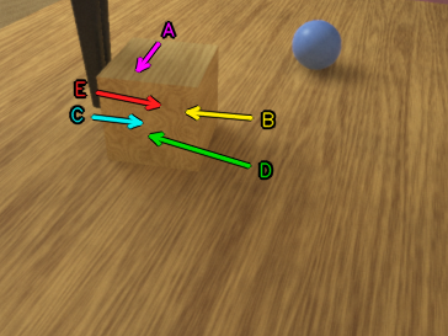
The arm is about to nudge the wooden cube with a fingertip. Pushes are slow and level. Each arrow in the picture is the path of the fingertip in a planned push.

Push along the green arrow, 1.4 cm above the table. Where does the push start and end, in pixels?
From [248, 165] to [151, 136]

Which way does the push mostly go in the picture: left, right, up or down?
left

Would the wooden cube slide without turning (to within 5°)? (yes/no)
no
